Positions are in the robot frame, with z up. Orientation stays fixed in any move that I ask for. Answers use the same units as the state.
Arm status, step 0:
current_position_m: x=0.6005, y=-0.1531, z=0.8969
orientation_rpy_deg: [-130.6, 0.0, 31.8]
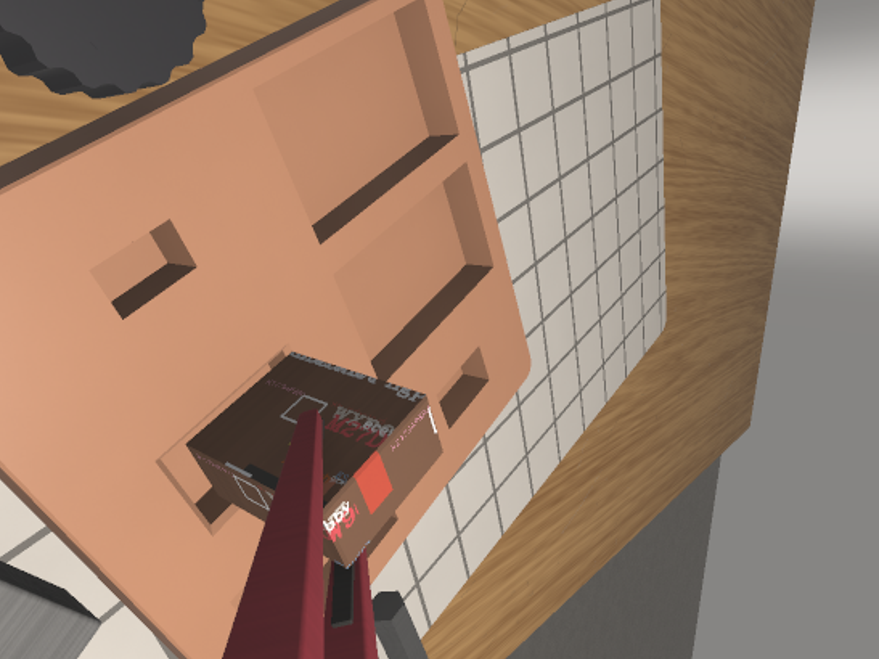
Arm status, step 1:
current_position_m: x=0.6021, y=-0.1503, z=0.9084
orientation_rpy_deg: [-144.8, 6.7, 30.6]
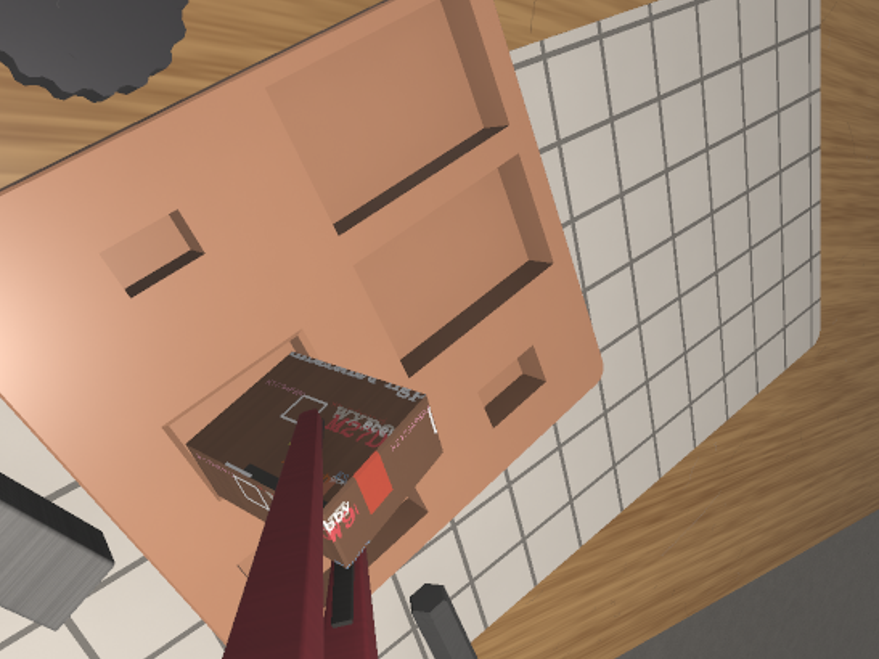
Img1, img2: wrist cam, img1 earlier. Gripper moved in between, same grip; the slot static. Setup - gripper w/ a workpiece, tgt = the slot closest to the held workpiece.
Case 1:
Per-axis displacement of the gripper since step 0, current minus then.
x=0.0016, y=0.0028, z=0.0115
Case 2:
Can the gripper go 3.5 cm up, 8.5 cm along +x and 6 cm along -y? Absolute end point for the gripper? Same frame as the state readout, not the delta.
x=0.6871, y=-0.2103, z=0.9434
